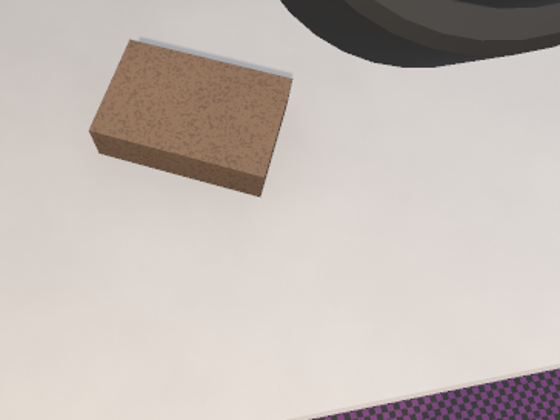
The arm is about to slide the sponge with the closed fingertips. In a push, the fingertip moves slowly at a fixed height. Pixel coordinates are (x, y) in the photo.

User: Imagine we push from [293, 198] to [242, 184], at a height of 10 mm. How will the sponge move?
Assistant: It slides, and turns clockwise by about 10° (seen from above).
